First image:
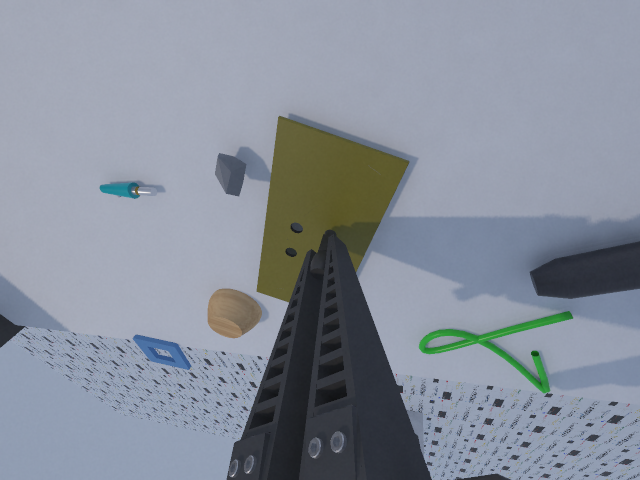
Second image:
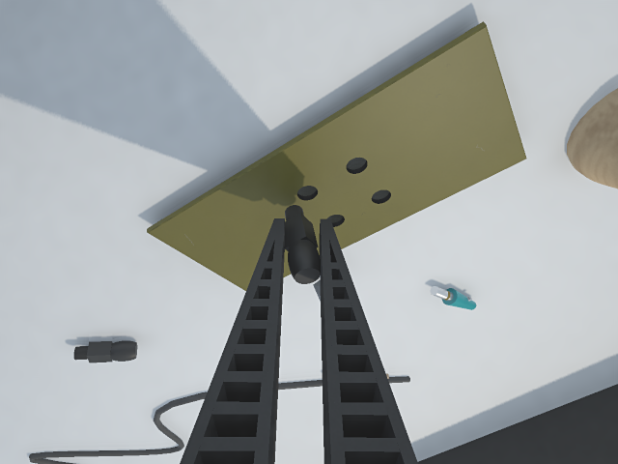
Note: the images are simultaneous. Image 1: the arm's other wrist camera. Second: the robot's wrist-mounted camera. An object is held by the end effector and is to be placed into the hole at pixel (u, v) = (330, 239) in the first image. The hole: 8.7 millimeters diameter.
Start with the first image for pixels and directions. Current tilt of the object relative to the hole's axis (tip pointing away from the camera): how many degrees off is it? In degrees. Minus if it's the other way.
-3

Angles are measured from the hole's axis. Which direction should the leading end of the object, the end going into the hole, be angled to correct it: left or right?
right

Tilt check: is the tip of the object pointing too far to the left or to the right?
left

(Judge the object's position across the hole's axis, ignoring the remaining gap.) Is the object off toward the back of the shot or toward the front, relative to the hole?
Toward the front

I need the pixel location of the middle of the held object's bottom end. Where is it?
[330, 234]

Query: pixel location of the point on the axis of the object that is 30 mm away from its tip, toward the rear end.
[320, 269]

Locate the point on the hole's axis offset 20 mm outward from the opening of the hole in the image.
[323, 259]

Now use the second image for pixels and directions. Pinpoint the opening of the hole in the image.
[307, 193]

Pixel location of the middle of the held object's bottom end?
[293, 211]

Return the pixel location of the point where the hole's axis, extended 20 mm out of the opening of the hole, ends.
[315, 230]

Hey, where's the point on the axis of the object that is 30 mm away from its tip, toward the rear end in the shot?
[305, 268]

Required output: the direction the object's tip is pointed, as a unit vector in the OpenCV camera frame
[-0.17, -0.73, 0.66]

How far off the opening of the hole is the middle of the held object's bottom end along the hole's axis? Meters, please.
0.0046 m

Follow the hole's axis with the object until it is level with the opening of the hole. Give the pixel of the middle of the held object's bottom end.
[292, 203]

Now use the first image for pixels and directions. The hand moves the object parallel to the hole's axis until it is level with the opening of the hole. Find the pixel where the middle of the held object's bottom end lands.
[332, 229]

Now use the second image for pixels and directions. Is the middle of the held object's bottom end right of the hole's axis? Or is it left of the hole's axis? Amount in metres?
left, 0.0070 m

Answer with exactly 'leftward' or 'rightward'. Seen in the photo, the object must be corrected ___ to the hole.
rightward

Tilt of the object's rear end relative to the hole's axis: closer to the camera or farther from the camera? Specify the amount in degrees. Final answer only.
closer, 3 degrees

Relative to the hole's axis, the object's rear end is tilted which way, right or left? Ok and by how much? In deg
right, 2 degrees

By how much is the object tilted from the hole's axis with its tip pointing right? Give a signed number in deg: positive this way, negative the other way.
-2
